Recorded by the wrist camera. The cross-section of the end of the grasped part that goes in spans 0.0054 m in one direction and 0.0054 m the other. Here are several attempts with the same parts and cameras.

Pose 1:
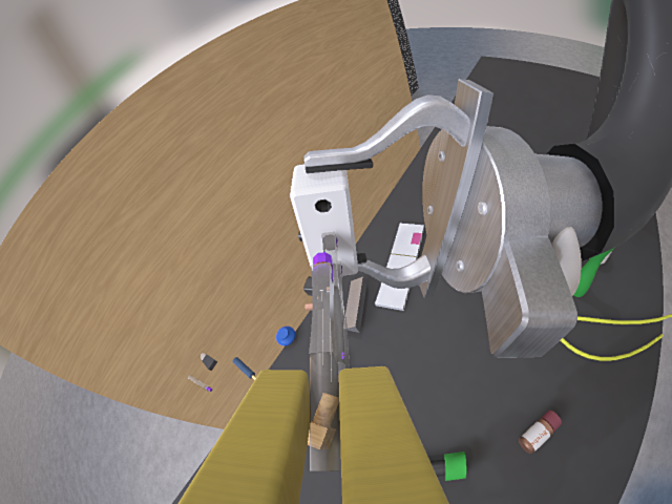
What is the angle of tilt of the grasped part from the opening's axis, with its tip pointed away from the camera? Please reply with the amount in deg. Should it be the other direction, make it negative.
-0.2
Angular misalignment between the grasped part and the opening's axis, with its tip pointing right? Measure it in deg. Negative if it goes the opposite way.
0.1
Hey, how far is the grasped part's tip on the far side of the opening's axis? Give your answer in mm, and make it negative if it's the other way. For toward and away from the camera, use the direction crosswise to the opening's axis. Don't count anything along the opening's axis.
0.0
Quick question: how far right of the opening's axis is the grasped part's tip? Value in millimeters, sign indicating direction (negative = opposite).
-0.2
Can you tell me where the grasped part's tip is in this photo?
(322,258)

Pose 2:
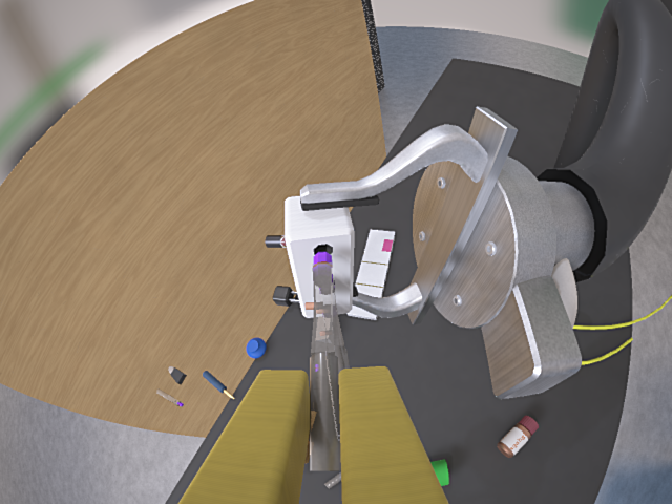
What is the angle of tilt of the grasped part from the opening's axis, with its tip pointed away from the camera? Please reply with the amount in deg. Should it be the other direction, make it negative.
1.4
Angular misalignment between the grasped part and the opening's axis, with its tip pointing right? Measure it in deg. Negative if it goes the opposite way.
5.5
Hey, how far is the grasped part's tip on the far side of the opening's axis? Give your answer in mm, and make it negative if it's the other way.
-1.1
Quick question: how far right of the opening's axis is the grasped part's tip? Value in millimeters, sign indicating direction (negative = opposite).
-0.4
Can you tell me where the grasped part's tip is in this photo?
(322,258)
